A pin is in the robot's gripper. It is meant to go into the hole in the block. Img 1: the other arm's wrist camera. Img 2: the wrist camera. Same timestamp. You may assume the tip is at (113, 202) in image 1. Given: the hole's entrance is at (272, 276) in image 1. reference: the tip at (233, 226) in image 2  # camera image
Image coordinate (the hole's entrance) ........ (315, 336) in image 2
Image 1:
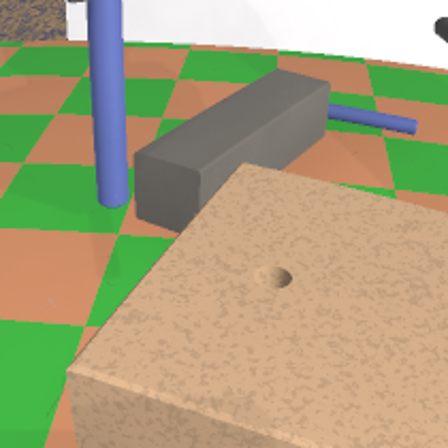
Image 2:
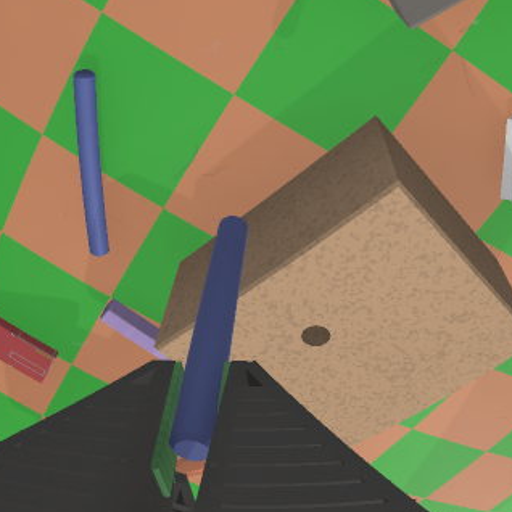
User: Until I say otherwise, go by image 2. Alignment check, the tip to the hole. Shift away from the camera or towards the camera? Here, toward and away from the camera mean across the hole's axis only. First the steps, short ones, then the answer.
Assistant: Image 2: tip at (233, 226), hole at (315, 336)
Image 1: tip at (113, 202), hole at (272, 276)
Let g be the gap along the axis, d the offset away from image 2's camera, and s the offset to the right in image 2
s ≈ -23.8 mm
In image 2 it looks -28.0 mm out along the axis: 0.68 g + 0.73 d + 0.08 s = -28.0
In image 1 it looks 14.4 mm out along the axis: 0.81 g - 0.5 d + 0.29 s = 14.4
Solving: g = 2.7 mm, d = -38.3 mm
Answer: Away
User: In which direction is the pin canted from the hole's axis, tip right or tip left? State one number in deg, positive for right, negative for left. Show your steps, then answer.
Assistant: Tip at (233, 226)
50 mm back along its center line: (207, 365)
If it were straight, that would be at (206, 368)
The difference has a component of 0.3 px right
At about 5.55 px/mm, that's 0.3 / 5.55 = 0.1 mm
Its back end leans asin(0.1 / 50) = 0° that way
Answer: 0
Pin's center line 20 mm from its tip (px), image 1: (109, 127)
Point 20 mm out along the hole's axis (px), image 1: (280, 196)
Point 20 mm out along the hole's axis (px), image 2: (317, 385)
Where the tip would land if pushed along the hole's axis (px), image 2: (234, 221)
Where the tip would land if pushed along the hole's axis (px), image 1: (113, 211)
